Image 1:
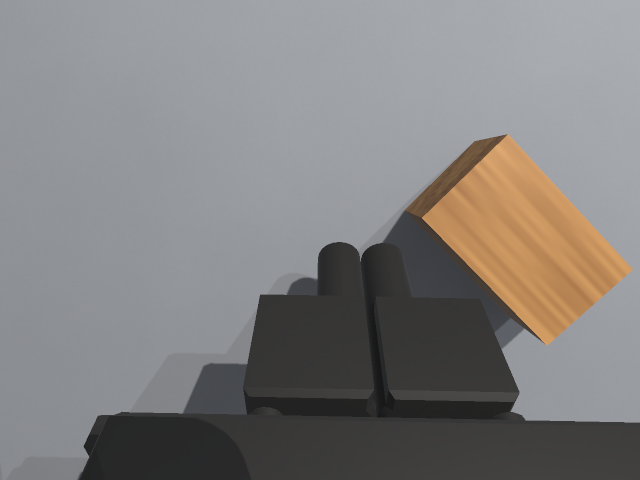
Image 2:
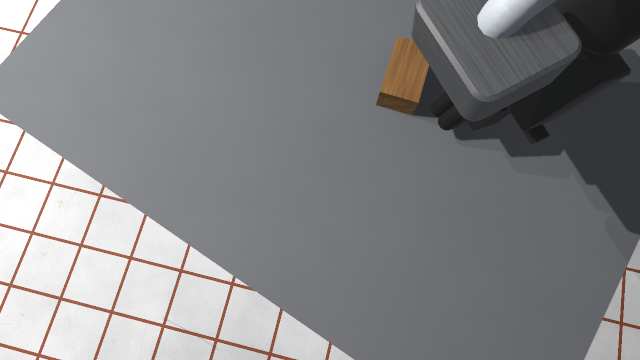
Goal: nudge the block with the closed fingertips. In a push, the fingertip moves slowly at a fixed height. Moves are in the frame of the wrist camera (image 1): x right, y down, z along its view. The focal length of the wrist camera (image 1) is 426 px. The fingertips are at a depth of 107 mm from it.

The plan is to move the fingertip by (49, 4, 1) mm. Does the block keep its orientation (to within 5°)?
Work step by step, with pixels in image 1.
The push goes from (358, 271) to (554, 288).
In image 1, it goes mostly right.
The center of mass is at (508, 237).
The push's line passes below the center of mass.
Pushing right, below the center of mass, turns it counterclockwise.
Answer: No.
